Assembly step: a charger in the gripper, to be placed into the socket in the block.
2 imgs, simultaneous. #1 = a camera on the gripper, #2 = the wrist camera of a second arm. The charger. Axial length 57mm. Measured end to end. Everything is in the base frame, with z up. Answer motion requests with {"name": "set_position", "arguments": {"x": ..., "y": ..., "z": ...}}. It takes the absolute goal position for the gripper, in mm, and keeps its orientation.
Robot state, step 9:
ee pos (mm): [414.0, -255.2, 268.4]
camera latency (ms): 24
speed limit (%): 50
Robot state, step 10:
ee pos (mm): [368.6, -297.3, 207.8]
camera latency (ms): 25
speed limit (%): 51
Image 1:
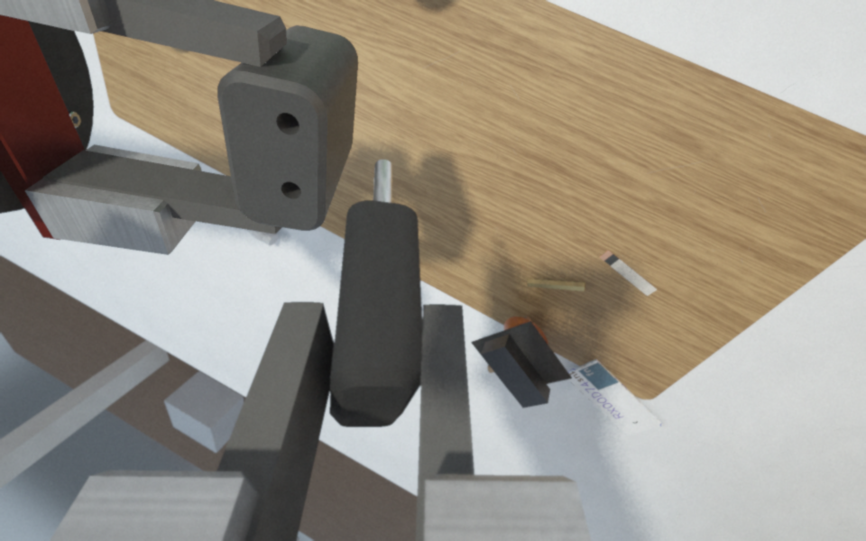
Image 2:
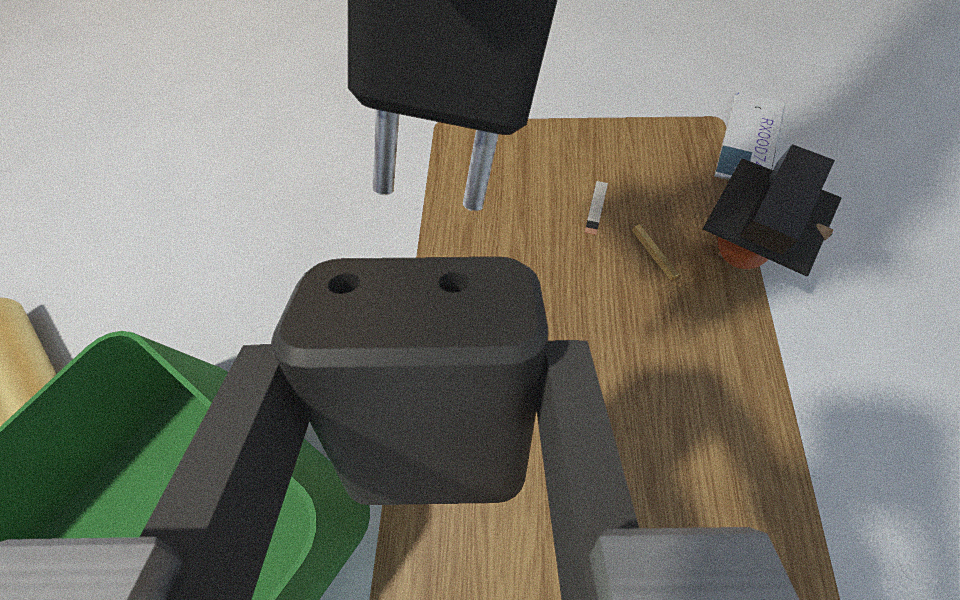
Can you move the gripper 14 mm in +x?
{"name": "set_position", "arguments": {"x": 382.6, "y": -297.3, "z": 207.8}}
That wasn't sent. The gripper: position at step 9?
[414.0, -255.2, 268.4]
